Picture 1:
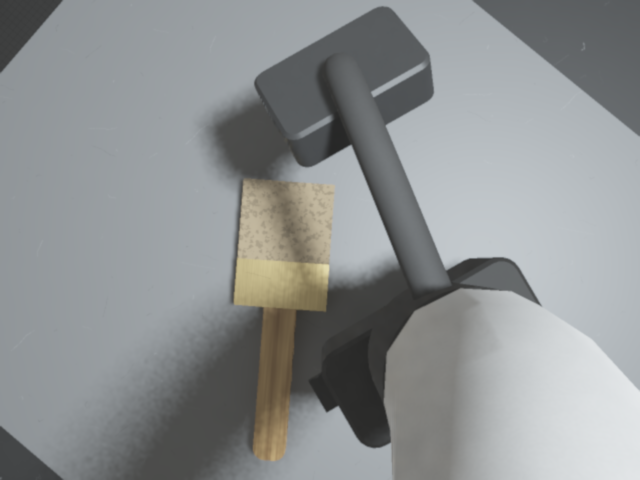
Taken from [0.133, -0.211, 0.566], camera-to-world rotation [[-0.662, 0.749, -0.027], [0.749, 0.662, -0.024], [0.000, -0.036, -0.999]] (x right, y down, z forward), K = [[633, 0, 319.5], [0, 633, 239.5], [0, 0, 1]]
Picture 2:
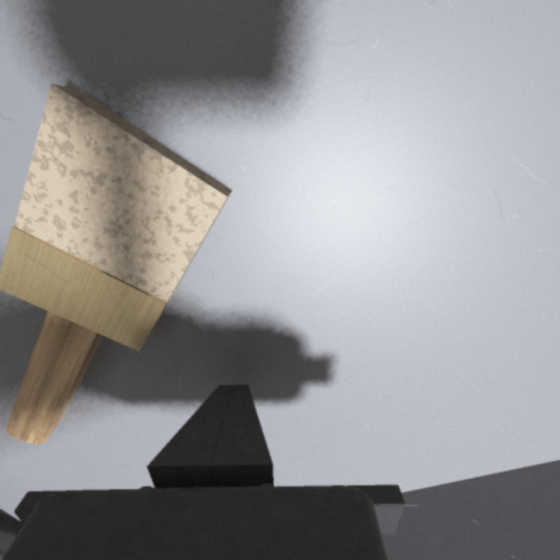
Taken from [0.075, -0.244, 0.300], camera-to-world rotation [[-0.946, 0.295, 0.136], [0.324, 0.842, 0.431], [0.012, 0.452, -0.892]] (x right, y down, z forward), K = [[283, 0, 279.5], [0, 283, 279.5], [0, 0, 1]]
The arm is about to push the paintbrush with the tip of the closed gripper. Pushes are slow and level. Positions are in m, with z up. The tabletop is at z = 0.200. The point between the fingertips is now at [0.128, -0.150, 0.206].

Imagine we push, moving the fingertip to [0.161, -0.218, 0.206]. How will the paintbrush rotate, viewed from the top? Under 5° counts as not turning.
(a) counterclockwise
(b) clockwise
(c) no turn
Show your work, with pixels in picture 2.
The push goes from [234, 392] to [83, 291].
In picture 2, it goes mostly left.
The center of mass is at [89, 296].
The push's line passes through the center of mass.
Pushing left, through the center of mass, slides it with almost no turn.
Answer: c
